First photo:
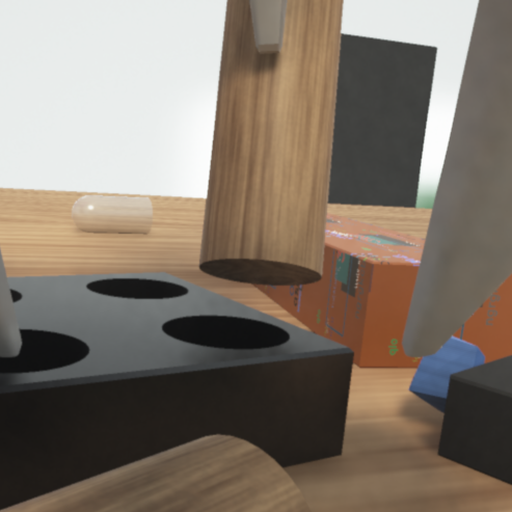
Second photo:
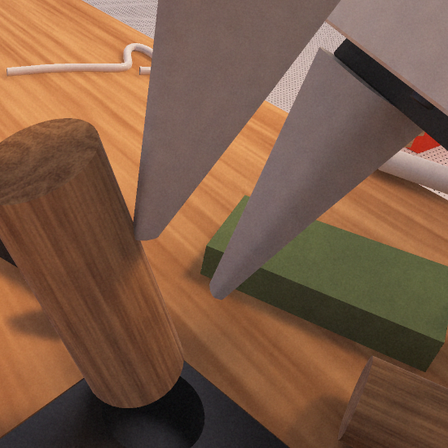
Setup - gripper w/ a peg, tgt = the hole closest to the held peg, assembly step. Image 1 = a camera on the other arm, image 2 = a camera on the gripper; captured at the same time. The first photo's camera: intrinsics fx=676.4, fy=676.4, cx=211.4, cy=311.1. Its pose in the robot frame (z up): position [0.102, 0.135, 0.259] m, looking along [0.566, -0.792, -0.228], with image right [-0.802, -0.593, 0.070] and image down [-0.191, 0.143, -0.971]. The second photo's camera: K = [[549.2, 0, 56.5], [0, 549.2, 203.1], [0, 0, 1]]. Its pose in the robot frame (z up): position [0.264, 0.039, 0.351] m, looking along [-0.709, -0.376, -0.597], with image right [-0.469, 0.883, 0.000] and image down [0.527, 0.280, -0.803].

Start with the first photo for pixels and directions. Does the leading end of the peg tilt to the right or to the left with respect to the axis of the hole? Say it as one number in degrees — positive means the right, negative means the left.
-1
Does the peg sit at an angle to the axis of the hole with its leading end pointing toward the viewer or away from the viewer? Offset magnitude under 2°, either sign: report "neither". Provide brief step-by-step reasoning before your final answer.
If it were straight, the peg would be seen about 80° from end-on
It's seen about 102° from end-on
Its upper end leans 102 - 80 = 22° away from the viewer, so its leading end points toward the viewer
Answer: toward
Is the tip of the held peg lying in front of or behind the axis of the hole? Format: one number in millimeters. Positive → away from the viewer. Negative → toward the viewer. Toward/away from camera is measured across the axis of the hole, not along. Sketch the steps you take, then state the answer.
The first photo: leading end at (259, 273), hole at (225, 330)
The second photo: leading end at (133, 361), hole at (152, 408)
Let g be the gap along the axis, d the offset away from the first photo's camera, and s the offset to the right in the first photo
s ≈ 6.1 mm
In the first photo it looks 12.7 mm out along the axis: 0.97 g + 0.25 d - 0.01 s = 12.7
In the second photo it looks -6.7 mm across the axis (right is positive): -0.93 d - 0.37 s = -6.7
Solving: g = 11.9 mm, d = 4.8 mm
Answer: 4.8
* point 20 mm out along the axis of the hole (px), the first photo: (233, 235)
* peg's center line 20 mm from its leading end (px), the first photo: (268, 182)
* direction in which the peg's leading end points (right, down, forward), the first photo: [-0.10, 0.99, -0.14]
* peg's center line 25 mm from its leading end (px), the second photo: (102, 299)
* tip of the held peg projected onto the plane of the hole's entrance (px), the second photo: (129, 389)
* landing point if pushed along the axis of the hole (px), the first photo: (255, 327)
